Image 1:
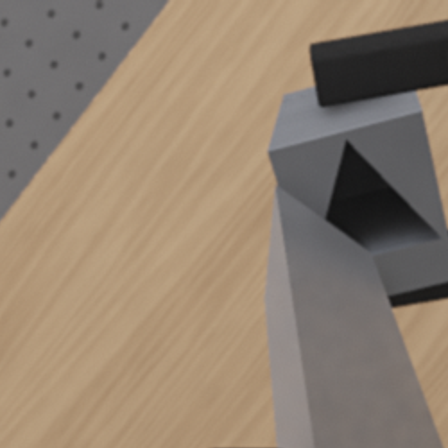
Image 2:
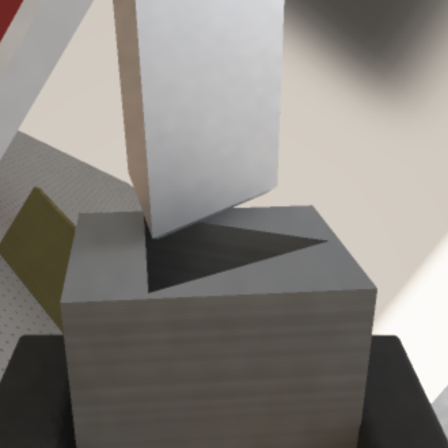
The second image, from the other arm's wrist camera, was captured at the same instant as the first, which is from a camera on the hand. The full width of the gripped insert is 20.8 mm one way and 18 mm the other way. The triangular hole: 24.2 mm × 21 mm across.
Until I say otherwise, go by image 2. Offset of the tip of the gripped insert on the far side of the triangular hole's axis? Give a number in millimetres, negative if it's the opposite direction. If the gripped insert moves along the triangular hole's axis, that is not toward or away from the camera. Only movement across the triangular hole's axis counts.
11.7
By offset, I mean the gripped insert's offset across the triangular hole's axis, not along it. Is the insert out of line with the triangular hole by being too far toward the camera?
No
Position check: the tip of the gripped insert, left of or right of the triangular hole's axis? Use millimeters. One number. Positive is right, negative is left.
-2.5
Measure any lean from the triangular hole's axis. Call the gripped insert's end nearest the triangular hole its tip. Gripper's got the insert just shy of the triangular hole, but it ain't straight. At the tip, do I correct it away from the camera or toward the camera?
Toward
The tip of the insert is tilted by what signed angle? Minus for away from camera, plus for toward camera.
-6°
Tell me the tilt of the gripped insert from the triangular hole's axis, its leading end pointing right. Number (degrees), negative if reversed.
1
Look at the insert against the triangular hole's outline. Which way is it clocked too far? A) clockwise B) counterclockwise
B
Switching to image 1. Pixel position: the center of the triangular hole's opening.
(366, 217)
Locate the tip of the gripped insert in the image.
(303, 244)
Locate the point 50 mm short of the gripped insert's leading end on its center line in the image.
(330, 380)
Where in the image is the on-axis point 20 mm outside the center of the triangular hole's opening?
(369, 259)
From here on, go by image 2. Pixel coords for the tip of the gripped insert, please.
(186, 203)
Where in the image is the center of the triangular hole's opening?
(207, 245)
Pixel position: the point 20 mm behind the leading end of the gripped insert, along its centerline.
(179, 35)
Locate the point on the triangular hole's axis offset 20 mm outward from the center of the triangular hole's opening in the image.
(207, 55)
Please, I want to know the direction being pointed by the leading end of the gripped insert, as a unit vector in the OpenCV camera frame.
[0.02, 0.83, 0.56]
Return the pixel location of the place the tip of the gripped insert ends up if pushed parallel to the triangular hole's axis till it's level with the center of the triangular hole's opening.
(186, 213)
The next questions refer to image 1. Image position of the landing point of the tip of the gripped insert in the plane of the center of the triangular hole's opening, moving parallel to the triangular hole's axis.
(303, 242)
